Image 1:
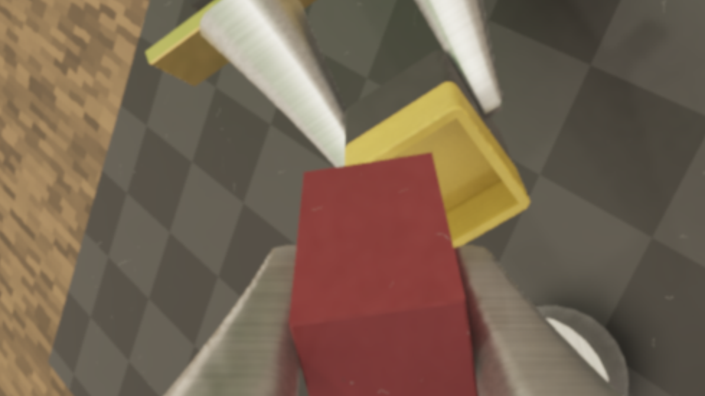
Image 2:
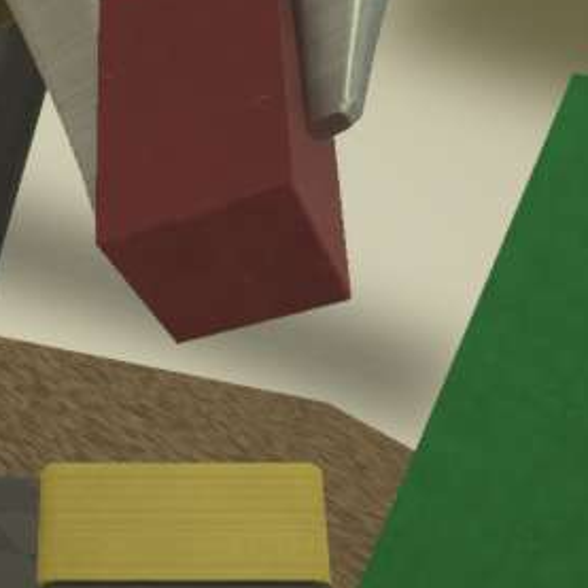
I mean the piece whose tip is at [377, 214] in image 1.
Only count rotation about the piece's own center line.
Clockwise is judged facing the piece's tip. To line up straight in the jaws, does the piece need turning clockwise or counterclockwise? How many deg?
counterclockwise, 10°
